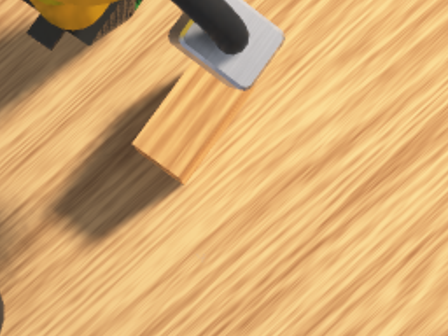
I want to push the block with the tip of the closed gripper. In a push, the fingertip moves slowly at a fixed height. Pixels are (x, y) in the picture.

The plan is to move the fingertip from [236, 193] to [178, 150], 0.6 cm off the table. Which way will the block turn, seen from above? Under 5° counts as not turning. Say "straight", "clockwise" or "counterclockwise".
clockwise
